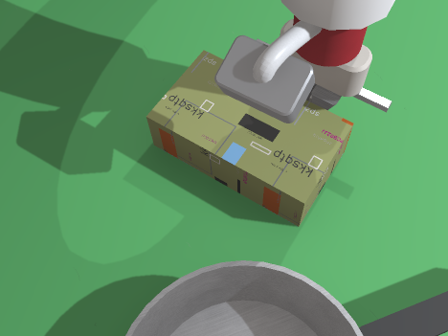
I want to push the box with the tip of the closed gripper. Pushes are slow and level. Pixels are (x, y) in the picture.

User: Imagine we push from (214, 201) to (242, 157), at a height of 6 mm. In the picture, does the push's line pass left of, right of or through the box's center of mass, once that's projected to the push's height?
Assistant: Through it

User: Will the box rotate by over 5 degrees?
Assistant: No
